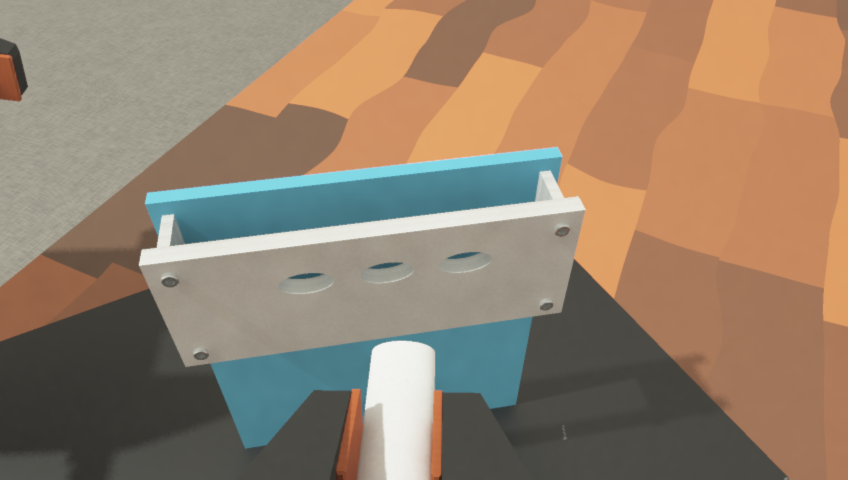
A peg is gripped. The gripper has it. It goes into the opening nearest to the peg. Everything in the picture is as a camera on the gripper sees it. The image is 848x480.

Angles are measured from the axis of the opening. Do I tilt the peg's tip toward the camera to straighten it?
Yes.
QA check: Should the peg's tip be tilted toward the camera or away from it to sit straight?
The tip should be tilted 8° toward the camera.
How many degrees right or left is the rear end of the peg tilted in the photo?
11° left.
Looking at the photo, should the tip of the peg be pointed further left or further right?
It should be pointed further left.
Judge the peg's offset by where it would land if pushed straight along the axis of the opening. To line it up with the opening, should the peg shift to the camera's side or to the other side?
the other side
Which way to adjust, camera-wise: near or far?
Far.
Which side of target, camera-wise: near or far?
Near.
